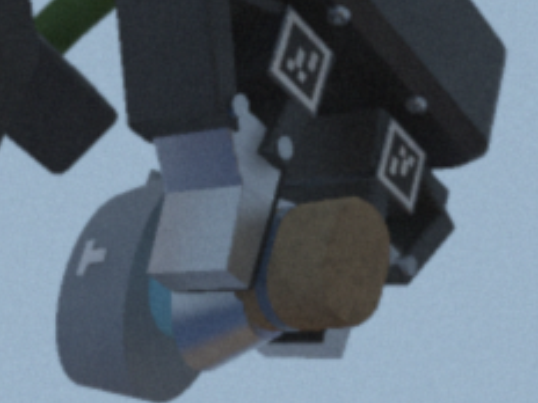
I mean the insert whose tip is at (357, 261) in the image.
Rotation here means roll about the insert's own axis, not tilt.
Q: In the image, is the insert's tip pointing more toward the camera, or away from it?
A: Toward

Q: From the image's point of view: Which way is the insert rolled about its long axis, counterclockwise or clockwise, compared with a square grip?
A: Counterclockwise

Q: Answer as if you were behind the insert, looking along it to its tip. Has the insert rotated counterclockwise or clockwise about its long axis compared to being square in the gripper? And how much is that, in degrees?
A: Clockwise, 2.7°
